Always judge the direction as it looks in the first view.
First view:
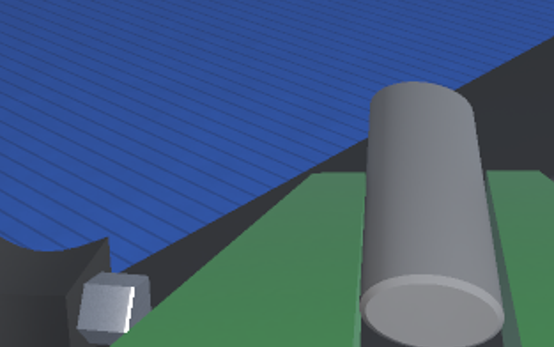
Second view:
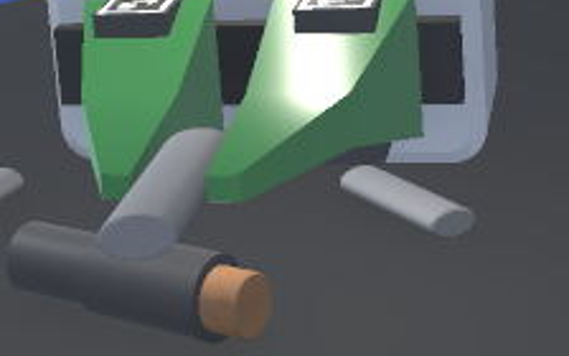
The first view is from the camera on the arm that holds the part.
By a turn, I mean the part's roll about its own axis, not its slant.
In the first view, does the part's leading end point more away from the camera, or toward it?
Away
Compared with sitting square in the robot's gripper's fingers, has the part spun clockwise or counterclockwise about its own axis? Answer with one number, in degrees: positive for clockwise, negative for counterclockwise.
8.6
